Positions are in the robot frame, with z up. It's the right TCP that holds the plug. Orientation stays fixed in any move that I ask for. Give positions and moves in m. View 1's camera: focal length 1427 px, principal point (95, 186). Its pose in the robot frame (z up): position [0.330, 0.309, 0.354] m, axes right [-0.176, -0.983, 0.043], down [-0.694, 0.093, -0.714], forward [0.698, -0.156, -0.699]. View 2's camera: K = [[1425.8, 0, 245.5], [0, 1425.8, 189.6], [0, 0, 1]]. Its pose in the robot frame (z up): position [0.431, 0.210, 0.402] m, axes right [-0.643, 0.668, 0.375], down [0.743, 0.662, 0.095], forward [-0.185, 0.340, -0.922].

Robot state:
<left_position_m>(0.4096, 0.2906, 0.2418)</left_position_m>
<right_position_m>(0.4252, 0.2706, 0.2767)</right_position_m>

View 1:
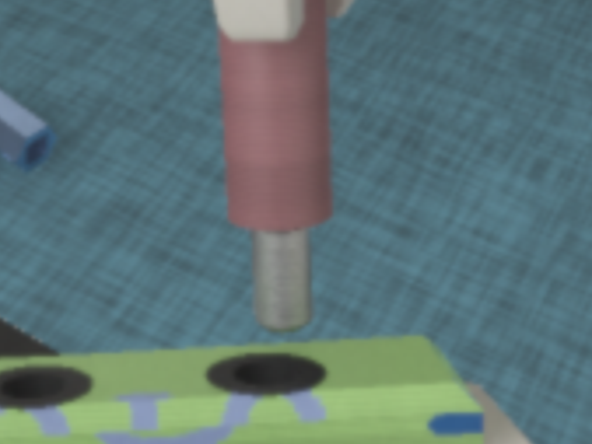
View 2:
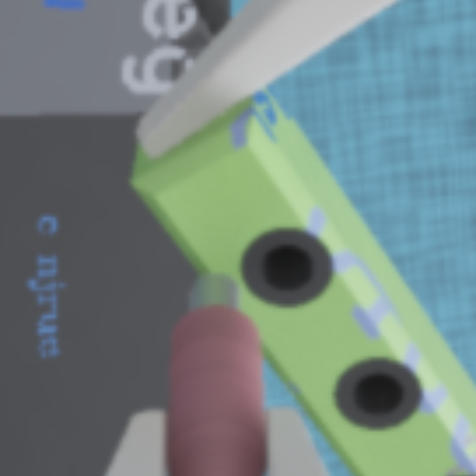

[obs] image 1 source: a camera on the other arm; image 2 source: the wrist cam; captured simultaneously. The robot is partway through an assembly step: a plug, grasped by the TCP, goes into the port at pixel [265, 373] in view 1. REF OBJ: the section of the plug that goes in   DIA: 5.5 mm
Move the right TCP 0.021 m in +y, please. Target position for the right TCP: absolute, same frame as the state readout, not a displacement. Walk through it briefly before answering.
Now at (0.4252, 0.2706, 0.2767)
Move by (0.0000, 0.0210, 0.0000)
x: 0.4252 + 0.0000 = 0.4252
y: 0.2706 + 0.0210 = 0.2916
z: 0.2767 + 0.0000 = 0.2767
Final answer: (0.4252, 0.2916, 0.2767)

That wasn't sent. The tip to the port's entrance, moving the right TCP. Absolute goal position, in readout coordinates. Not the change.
(0.4180, 0.2747, 0.2791)
